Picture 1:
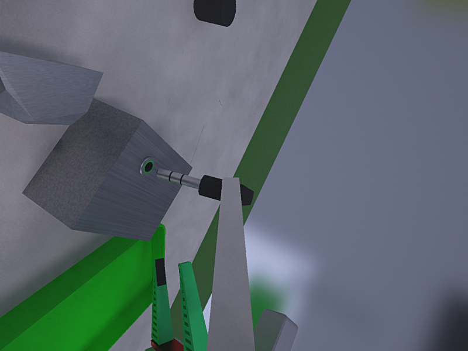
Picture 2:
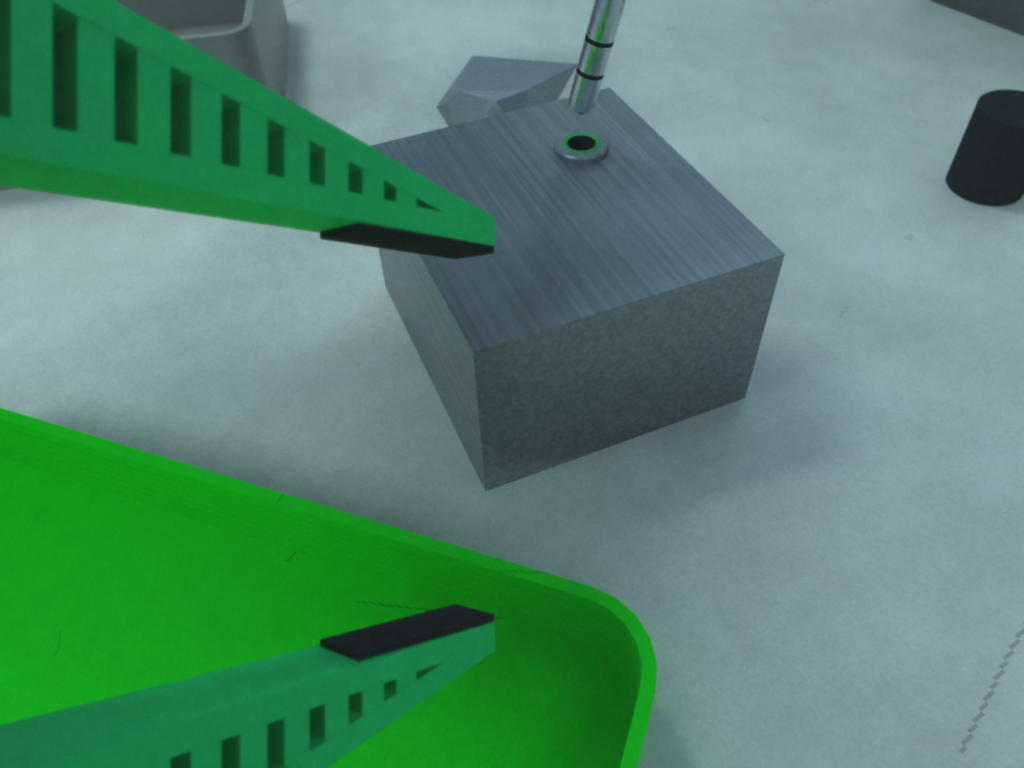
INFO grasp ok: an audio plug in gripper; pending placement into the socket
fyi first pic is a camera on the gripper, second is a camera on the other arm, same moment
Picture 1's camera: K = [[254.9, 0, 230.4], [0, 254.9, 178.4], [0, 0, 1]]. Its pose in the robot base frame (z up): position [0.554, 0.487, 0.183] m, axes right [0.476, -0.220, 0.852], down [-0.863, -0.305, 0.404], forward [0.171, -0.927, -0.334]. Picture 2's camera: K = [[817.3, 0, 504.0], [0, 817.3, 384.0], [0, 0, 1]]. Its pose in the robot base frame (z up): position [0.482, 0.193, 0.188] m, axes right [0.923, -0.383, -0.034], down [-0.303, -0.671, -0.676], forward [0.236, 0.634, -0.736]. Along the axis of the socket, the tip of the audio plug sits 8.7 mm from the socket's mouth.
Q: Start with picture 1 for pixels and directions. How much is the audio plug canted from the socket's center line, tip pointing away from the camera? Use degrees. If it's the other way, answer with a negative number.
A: -6
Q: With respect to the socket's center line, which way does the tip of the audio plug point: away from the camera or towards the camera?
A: Towards
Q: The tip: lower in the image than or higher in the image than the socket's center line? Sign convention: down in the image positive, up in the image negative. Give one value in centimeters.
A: 0.05
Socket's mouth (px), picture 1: [148, 166]
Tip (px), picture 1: [158, 172]
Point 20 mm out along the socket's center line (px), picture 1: [173, 179]
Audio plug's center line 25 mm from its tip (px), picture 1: [195, 182]
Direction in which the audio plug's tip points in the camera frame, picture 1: [-0.95, -0.25, 0.21]
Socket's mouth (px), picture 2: [581, 143]
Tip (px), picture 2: [579, 109]
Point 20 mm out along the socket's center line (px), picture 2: [584, 62]
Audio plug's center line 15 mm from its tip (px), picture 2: [597, 47]
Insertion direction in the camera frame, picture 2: [0.03, 0.68, 0.74]
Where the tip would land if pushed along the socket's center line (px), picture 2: [578, 142]
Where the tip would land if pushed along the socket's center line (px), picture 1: [147, 167]
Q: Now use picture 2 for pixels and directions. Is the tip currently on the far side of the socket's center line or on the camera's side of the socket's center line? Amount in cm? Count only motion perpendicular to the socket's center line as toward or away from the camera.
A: 0.01 cm to the far side
